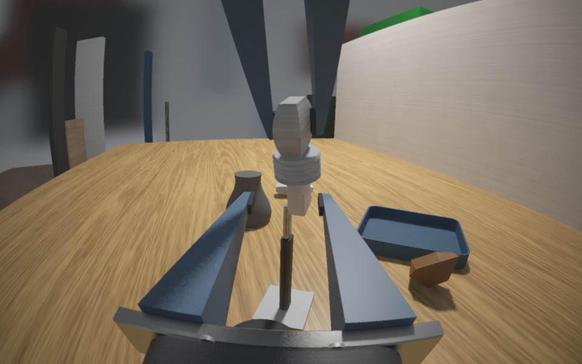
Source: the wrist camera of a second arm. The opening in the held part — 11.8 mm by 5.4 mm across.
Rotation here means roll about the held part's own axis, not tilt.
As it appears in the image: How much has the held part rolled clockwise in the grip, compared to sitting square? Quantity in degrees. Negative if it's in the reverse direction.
23.0
